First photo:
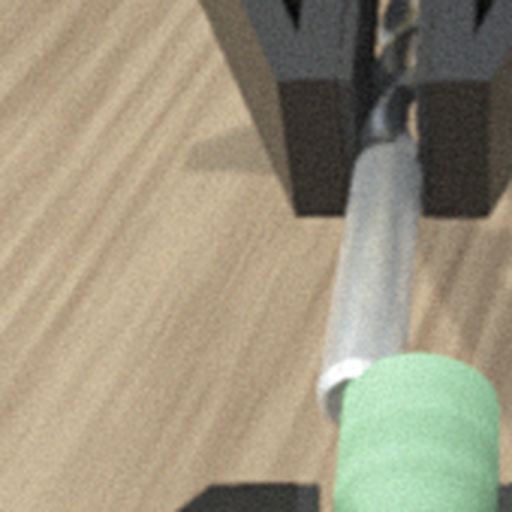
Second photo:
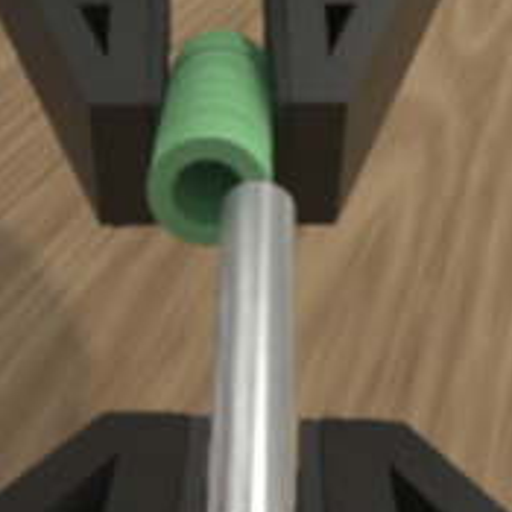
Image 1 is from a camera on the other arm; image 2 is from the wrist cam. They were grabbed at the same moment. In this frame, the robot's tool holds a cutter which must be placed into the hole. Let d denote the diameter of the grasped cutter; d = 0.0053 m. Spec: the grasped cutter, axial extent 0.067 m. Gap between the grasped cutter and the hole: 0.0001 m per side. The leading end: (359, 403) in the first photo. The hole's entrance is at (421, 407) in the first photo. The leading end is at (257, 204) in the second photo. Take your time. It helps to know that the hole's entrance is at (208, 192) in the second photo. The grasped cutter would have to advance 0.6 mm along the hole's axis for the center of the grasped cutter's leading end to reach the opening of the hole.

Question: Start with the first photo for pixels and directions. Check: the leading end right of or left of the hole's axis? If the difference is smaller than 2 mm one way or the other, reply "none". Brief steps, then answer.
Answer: Leading end at (359, 403), hole at (421, 407)
Gap along the axis ≈ 0.6 mm
Pushed straight in, it lands at (358, 411)
Its miss has a component of 62.0 px left
Scale that way ≈ 16.91 px/mm
Offset = 62.0 / 16.91 = 3.7 mm
=> left
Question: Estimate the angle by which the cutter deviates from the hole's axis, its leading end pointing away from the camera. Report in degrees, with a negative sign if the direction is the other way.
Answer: -13
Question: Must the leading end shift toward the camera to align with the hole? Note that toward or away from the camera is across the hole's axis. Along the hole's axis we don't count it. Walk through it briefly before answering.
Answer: The first photo: leading end at (359, 403), hole at (421, 407)
The second photo: leading end at (257, 204), hole at (208, 192)
Let g be the gap along the axis, d the offset away from the first photo's camera, and s the offset to the right in the first photo
s ≈ -3.7 mm
In the first photo it looks 0.0 mm out along the axis: 0.76 g - 0.65 d - 0.02 s = 0.0
In the second photo it looks 0.5 mm out along the axis: 0.46 g + 0.88 d + 0.15 s = 0.5
Solving: g = 0.6 mm, d = 0.9 mm
=> yes
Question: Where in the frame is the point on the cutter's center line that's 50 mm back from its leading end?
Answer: (400, 71)
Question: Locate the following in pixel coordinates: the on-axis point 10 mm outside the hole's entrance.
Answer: (427, 286)
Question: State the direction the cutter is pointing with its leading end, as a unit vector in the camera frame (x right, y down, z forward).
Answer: [-0.05, 0.42, -0.90]
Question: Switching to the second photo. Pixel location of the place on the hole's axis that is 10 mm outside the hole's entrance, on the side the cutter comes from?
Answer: (201, 259)
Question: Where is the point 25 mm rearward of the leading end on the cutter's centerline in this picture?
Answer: (250, 480)
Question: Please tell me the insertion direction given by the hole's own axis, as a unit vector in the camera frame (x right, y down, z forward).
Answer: [0.02, -0.35, 0.94]
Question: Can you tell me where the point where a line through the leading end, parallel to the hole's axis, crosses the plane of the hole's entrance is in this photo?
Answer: (258, 200)
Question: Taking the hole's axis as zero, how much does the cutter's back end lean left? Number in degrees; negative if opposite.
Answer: -1
